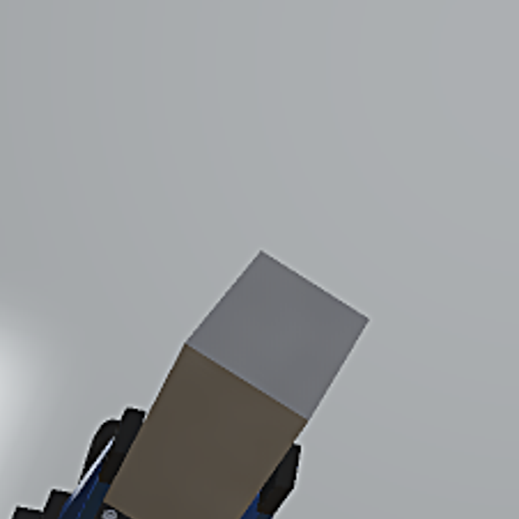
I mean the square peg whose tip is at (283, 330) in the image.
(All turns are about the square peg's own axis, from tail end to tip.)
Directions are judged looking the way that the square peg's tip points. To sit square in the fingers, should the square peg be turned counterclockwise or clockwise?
Clockwise
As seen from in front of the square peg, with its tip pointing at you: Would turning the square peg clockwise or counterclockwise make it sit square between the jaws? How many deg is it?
Counterclockwise, 20.0 degrees
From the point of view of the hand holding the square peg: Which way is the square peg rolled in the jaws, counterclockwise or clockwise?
Counterclockwise
